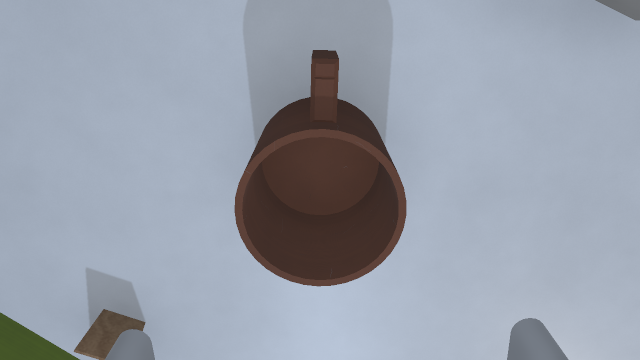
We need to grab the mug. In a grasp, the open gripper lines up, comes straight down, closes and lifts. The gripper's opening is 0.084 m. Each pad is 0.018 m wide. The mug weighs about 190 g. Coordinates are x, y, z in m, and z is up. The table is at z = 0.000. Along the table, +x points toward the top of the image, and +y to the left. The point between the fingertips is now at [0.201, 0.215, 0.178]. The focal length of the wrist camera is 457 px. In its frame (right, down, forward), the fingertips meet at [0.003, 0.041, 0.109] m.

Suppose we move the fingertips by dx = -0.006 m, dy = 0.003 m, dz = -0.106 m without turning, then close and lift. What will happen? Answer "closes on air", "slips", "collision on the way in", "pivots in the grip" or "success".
success
